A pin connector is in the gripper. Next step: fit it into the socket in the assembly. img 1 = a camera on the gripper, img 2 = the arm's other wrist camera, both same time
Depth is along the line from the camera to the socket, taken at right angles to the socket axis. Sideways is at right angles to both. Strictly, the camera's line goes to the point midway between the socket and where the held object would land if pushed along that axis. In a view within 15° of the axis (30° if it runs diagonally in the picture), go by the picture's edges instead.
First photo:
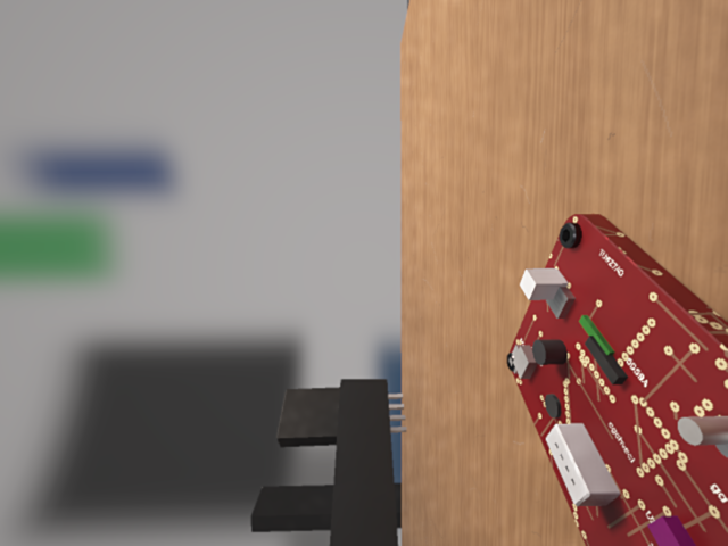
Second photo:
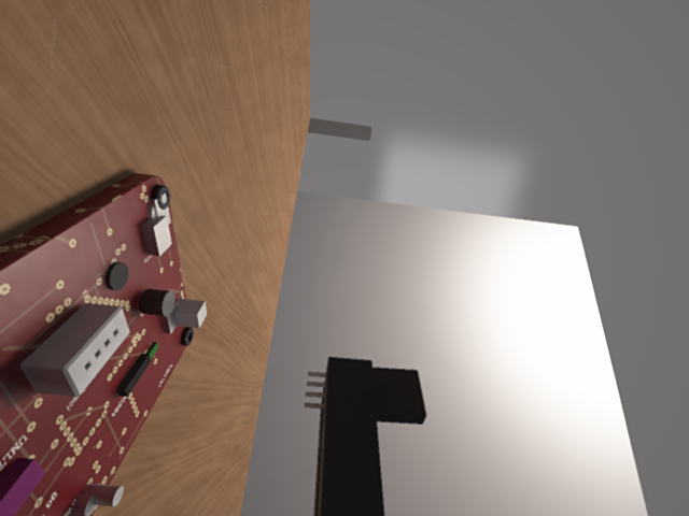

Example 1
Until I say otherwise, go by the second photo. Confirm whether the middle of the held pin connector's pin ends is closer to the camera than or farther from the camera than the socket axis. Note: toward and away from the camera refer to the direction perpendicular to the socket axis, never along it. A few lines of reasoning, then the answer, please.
The second photo: leading end at (306,388), socket at (102,348)
The first photo: leading end at (404,412), socket at (564,463)
Let g be the gap along the axis, d the offset away from the second photo's camera, and s the offset downward in the second photo
s ≈ 3.9 mm
In the second photo it looks 38.9 mm out along the axis: 0.86 g + 0.51 d - 0.02 s = 38.9
In the first photo it looks -10.1 mm across the axis (down is positive): -0.84 d + 0.54 s = -10.1
Solving: g = 36.7 mm, d = 14.5 mm
Answer: farther
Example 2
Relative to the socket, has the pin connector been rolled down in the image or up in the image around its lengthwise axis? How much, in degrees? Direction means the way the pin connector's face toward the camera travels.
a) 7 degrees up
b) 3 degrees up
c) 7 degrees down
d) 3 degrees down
d
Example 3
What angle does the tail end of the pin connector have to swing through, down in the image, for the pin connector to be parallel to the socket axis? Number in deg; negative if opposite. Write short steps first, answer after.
Leading end at (306,388)
20 mm back along its center line: (394,394)
If it were straight, that would be at (394,397)
The difference has a component of 2.9 px up in the image
At about 4.79 px/mm, that's 2.9 / 4.79 = 0.6 mm
Its tail end leans asin(0.6 / 20) = 2° that way, so its leading end points down in the image
Answer: 2
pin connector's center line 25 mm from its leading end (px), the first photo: (286,416)
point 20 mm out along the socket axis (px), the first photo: (476,465)
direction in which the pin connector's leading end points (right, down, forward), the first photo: [1.00, -0.05, -0.01]
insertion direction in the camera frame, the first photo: [1.00, -0.01, 0.02]
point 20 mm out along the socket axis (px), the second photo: (216,359)
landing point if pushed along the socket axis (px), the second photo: (136,372)
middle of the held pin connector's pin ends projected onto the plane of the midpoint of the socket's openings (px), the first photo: (576,408)
